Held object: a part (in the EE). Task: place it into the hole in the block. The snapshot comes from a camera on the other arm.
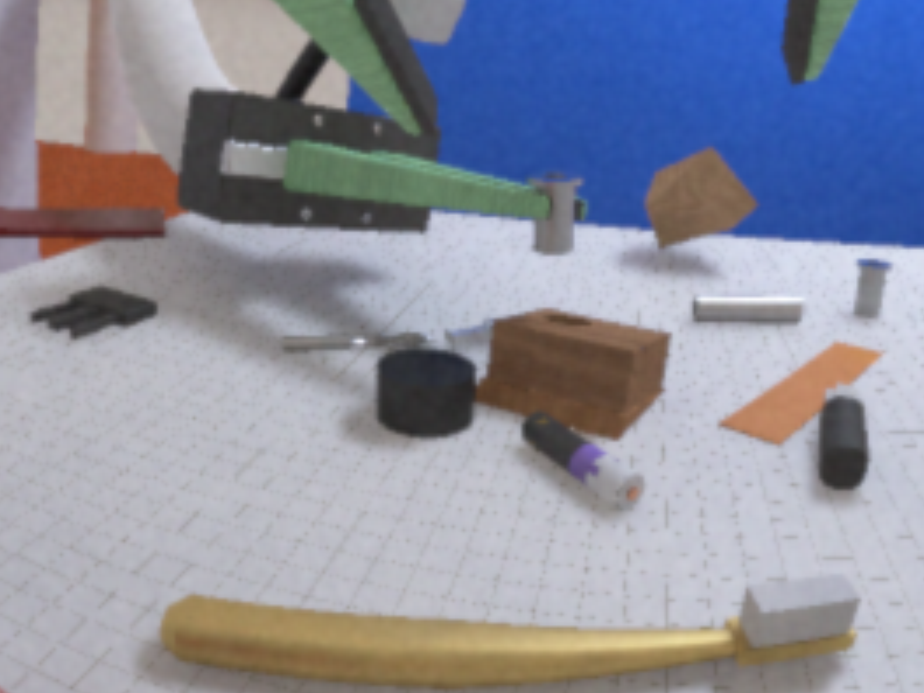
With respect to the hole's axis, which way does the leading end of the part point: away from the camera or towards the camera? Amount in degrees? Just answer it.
12 deg away
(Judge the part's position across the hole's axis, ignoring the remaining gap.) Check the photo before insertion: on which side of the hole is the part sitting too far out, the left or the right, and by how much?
The left, 8.5 mm
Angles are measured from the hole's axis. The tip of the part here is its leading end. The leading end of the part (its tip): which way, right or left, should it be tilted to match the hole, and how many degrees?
Left, 6°
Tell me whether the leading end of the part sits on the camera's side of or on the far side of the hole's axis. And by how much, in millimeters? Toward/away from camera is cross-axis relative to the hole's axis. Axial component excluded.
Hard to tell from this view: somewhere between 7.0 mm to the camera's side and 21.0 mm to the far side. I'd look again from closer, or from another side.
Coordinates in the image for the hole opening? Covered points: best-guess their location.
(567, 320)
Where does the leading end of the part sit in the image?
(553, 249)
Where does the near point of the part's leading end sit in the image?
(552, 255)
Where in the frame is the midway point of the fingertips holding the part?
(566, 209)
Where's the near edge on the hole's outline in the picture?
(567, 324)
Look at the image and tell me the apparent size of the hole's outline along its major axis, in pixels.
49
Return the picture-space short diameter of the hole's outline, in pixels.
9
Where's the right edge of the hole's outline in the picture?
(592, 323)
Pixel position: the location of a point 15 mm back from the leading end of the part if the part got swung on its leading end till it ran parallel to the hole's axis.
(558, 206)
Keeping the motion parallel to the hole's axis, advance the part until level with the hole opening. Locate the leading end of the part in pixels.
(543, 317)
